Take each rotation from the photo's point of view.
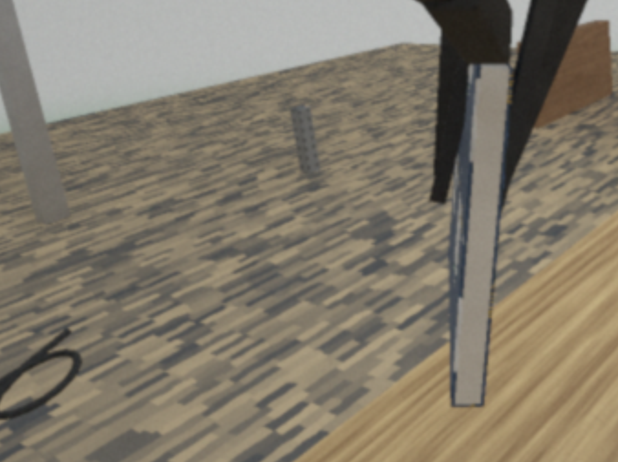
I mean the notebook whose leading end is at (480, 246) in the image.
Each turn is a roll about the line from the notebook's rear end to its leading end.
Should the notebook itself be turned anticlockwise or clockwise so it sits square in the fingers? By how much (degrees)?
clockwise, 8 degrees

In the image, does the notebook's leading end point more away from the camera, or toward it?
toward
